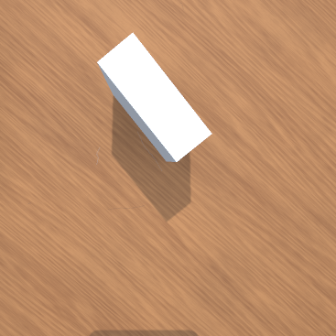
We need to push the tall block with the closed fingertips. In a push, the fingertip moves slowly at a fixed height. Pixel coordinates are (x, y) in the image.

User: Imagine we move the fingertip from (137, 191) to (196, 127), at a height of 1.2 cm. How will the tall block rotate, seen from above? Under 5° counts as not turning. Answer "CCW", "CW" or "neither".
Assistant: CCW
